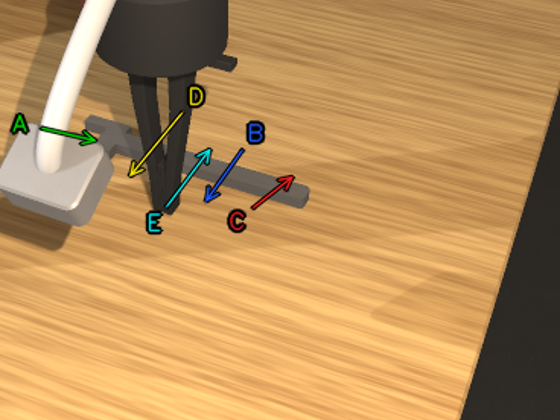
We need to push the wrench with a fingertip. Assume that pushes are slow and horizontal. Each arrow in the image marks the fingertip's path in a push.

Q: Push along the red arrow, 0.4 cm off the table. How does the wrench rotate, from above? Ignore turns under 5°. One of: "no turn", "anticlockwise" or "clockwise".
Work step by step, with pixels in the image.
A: The push goes from [253, 207] to [291, 177].
In the image, it goes mostly right.
The center of mass is at [178, 160].
The push's line passes below the center of mass.
Pushing right, below the center of mass, turns it counterclockwise.
Answer: anticlockwise
